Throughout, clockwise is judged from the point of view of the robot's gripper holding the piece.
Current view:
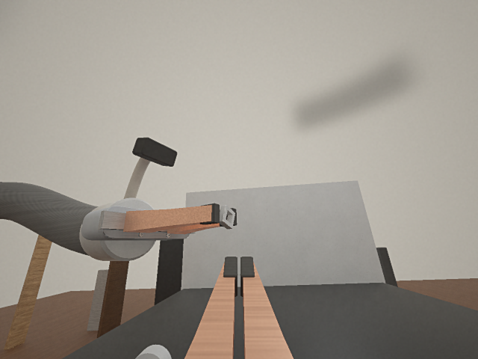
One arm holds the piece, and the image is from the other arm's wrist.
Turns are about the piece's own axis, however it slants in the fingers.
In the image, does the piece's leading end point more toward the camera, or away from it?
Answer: toward

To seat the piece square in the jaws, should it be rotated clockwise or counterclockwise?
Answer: clockwise
